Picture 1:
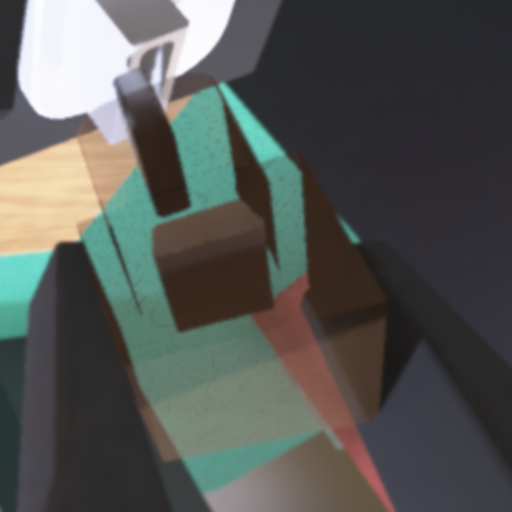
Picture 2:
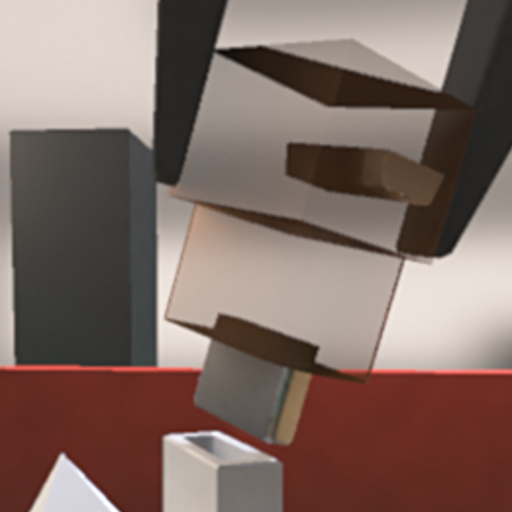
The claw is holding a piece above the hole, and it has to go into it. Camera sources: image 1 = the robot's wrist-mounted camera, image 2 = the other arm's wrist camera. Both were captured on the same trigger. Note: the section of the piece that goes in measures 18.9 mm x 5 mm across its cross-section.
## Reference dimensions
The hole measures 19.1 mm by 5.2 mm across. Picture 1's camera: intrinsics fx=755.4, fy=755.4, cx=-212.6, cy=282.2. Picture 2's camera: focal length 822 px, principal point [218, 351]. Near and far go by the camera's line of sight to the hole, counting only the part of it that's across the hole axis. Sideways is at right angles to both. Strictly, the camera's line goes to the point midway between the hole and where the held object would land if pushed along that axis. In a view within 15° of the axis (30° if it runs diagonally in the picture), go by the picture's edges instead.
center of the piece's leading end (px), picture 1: [138, 112]
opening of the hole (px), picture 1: [148, 89]
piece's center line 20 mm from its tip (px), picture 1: [177, 206]
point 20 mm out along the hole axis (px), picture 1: [220, 182]
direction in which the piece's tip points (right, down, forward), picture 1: [0.00, -0.80, 0.60]
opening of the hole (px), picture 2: [218, 447]
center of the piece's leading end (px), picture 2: [239, 423]
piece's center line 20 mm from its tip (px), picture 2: [277, 289]
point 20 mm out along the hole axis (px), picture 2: [218, 306]
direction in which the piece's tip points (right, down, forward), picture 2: [-0.27, 0.96, 0.11]
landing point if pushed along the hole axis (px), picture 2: [239, 445]
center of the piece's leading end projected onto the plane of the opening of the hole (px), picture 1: [127, 98]
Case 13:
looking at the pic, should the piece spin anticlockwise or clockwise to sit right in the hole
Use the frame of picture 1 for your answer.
clockwise
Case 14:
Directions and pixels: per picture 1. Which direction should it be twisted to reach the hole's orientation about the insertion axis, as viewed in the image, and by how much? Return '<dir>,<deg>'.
clockwise,16.0
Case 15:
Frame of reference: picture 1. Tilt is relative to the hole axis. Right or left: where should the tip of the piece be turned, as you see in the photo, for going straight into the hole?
left
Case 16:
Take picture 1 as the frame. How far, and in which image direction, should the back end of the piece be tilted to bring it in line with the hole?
8.9° to the right
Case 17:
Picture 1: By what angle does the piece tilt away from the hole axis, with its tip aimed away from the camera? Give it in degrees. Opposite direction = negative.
+13.0
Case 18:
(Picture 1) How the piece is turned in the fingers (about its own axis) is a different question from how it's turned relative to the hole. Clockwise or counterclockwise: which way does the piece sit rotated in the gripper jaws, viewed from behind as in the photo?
Counterclockwise
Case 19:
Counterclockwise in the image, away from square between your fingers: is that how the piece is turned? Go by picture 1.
Yes
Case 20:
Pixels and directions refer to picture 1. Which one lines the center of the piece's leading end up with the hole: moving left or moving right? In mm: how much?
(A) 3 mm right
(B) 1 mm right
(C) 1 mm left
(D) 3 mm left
A
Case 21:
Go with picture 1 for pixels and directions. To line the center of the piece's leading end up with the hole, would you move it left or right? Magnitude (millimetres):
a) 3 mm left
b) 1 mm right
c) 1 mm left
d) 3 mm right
d
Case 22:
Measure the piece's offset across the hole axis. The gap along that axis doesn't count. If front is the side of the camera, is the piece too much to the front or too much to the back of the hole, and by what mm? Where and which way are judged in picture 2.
Too much to the back, 1 mm.
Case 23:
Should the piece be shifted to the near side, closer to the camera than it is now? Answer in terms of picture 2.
Yes
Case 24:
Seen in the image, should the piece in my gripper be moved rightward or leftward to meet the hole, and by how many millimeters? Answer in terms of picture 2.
Leftward, 3 mm
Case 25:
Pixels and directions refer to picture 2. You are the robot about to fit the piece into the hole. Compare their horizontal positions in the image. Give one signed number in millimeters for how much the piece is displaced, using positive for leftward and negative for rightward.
-3 mm
